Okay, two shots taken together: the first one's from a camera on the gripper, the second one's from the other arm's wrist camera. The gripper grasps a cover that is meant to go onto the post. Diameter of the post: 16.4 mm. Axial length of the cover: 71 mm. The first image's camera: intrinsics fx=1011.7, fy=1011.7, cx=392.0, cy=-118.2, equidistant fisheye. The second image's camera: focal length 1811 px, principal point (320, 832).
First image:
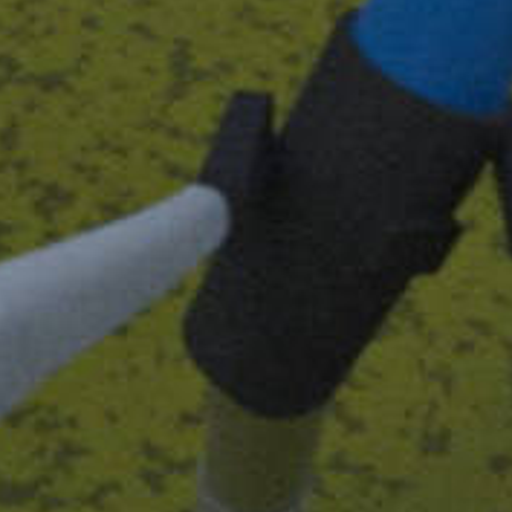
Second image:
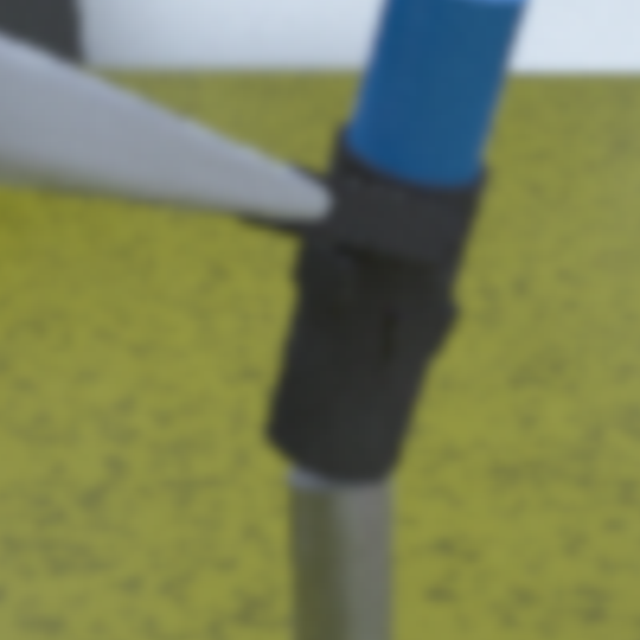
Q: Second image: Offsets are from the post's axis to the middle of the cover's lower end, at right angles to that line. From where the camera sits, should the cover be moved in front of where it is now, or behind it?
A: in front

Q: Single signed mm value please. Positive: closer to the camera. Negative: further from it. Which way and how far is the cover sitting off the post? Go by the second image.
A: -2.3

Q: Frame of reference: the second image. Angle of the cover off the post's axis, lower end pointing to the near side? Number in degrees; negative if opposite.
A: -13.8

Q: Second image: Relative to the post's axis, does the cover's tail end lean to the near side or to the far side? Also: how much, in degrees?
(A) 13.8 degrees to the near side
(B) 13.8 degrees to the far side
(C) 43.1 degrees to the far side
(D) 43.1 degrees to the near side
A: A

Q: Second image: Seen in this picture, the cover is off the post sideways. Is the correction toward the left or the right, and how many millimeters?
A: Toward the right, 1.0 mm

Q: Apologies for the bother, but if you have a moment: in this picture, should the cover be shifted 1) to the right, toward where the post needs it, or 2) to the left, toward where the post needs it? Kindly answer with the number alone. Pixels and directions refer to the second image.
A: 1

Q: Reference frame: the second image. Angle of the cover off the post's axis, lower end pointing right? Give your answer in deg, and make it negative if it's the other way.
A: -15.4

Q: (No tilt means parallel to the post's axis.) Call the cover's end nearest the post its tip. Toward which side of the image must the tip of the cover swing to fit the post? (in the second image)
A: Right
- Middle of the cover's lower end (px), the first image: (259, 352)
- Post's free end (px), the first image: (275, 368)
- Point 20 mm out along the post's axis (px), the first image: (294, 275)
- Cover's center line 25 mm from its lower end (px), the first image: (343, 212)
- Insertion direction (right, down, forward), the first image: [-0.18, 0.87, 0.45]
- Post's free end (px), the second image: (338, 474)
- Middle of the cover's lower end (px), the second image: (331, 446)
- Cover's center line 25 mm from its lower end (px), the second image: (372, 297)
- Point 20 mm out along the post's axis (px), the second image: (335, 343)
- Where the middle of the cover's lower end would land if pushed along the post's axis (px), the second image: (332, 470)
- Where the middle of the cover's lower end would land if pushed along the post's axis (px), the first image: (257, 369)
